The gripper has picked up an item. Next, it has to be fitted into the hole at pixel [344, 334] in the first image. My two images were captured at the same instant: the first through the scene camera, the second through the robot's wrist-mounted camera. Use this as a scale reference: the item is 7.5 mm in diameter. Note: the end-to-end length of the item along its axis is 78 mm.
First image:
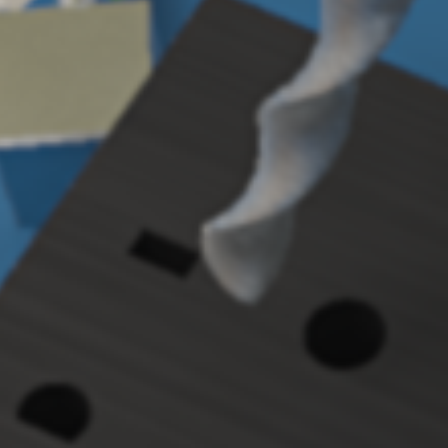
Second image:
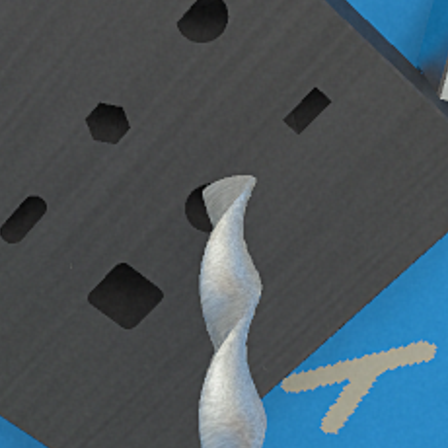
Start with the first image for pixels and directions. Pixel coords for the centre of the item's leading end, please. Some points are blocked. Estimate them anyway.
(231, 270)
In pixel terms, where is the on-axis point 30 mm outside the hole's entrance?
(305, 158)
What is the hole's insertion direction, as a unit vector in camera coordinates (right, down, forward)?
[-0.05, 0.45, 0.89]
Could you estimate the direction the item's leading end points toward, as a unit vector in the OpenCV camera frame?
[-0.43, 0.49, 0.76]
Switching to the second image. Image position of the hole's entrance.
(211, 208)
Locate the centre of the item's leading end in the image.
(229, 186)
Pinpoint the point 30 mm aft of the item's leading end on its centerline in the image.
(232, 381)
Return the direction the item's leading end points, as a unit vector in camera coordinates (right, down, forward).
[0.02, -0.81, 0.59]
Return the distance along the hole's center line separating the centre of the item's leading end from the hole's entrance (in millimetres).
12 mm
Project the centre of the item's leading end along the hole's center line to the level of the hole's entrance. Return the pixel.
(225, 152)
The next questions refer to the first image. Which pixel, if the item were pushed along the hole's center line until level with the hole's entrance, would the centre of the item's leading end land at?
(249, 338)
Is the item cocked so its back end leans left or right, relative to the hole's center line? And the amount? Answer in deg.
right, 23°
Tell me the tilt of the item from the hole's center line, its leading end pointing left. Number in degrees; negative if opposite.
23
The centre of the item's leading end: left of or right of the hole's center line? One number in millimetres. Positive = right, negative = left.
-9
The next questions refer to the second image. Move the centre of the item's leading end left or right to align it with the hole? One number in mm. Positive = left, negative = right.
3
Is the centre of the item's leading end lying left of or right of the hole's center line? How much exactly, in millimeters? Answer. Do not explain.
right, 3 mm
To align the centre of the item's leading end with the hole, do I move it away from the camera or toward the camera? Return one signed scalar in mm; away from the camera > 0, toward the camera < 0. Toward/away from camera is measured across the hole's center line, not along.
8
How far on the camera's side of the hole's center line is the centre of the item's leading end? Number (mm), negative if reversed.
8
